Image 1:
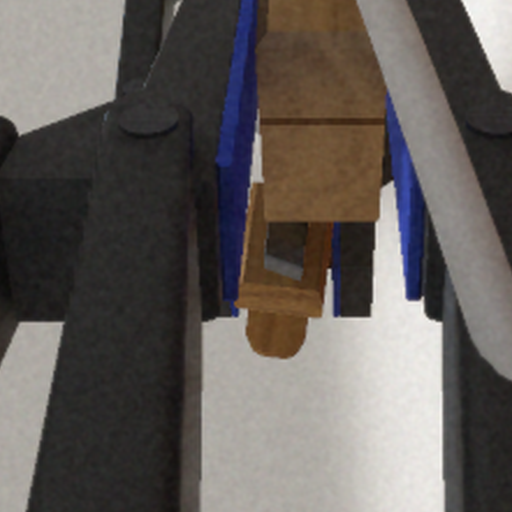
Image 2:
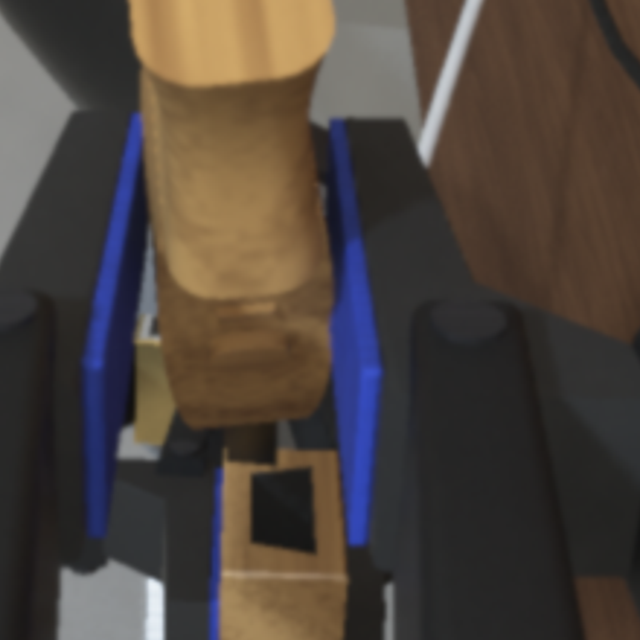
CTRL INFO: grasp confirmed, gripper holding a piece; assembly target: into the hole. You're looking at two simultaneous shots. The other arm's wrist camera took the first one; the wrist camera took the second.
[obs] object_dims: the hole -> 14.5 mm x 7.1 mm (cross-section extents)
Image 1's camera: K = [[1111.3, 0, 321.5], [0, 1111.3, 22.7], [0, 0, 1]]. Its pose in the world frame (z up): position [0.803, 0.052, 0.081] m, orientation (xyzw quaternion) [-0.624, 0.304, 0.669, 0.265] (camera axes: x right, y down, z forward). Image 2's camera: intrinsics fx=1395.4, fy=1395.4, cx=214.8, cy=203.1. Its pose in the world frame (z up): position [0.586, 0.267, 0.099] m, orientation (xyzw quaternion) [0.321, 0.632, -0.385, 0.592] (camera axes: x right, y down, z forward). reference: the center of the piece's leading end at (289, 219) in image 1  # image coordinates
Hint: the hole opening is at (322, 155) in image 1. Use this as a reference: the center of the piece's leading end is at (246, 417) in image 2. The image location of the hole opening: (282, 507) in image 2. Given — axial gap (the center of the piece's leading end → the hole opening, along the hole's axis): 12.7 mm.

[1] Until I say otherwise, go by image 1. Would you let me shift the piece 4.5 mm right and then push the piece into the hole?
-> No. Tilt the piece's rear end 29 deg towards the camera, pivoting on its leading end. Turn it 6 deg clockwise, as seen from its rear end. Then make that move, and push it straight in.

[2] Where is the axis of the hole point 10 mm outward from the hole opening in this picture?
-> (322, 205)

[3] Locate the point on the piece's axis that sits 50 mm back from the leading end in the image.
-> (285, 262)

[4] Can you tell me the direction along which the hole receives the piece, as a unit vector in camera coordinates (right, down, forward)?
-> [0.00, -0.74, -0.67]

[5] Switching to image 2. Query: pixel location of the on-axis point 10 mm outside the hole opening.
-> (285, 439)

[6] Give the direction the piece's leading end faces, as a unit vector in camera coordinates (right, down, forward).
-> [0.04, 0.52, 0.86]

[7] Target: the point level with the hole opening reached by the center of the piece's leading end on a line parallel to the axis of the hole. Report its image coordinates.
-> (243, 504)

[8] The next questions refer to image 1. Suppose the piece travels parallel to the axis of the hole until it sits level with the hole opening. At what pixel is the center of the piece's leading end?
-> (287, 157)
